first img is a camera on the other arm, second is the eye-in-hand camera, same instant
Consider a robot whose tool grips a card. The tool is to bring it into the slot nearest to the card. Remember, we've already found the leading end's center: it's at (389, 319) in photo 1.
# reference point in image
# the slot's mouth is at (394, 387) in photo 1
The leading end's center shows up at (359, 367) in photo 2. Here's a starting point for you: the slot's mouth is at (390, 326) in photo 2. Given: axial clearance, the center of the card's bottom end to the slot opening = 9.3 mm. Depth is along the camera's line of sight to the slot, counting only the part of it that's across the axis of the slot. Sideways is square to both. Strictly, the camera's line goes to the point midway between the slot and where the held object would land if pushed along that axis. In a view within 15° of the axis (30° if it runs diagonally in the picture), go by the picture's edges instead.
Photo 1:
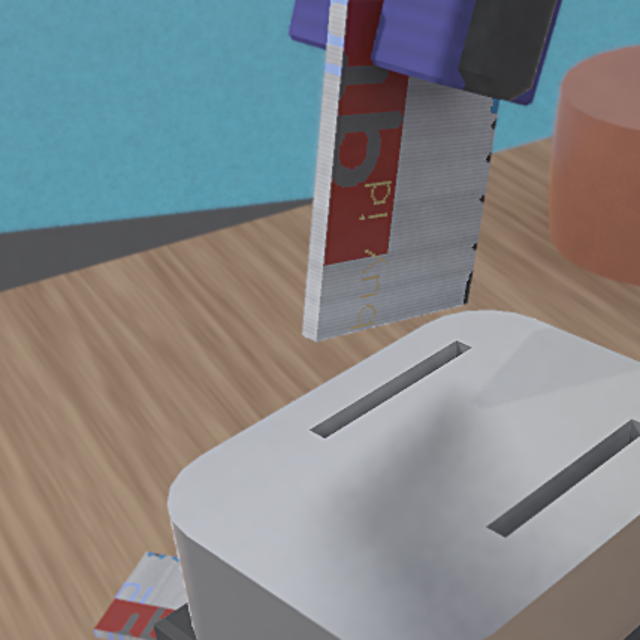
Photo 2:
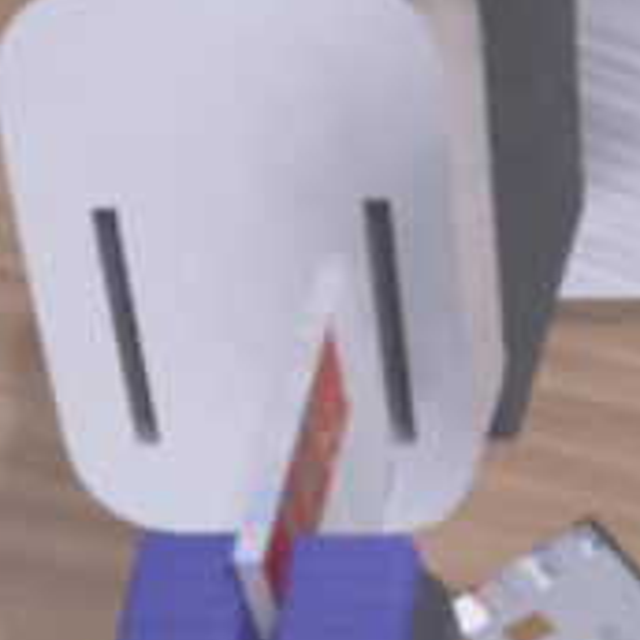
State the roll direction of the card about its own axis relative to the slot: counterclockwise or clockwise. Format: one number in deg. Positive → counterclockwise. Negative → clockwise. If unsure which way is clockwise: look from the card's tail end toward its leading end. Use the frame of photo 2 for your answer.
0

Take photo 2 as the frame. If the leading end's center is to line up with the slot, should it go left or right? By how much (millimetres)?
0.8 mm right

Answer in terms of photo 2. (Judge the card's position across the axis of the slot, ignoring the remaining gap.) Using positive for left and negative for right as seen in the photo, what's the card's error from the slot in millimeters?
+0.8 mm

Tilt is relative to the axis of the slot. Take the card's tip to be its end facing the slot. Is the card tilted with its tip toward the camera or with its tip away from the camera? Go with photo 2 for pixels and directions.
It's tilted 12° with its tip toward the camera.

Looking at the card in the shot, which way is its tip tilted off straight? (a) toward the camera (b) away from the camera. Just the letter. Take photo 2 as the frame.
a

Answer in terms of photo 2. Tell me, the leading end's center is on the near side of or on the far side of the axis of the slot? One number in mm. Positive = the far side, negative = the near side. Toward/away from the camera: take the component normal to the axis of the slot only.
-0.4

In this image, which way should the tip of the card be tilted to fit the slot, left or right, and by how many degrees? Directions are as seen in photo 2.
Right, 7 degrees
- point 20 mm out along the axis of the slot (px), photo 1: (386, 223)
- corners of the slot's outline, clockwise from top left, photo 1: (308, 429), (456, 340), (472, 347), (324, 438)
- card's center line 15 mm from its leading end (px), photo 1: (406, 179)
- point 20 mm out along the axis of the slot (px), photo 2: (337, 441)
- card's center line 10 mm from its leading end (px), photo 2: (337, 452)
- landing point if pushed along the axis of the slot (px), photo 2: (383, 318)
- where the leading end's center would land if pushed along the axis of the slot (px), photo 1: (392, 391)
